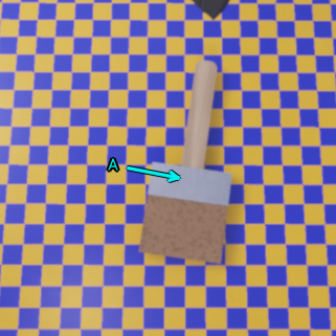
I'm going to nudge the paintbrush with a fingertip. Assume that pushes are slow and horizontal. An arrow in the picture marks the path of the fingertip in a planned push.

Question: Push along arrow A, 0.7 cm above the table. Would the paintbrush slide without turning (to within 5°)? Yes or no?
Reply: Yes
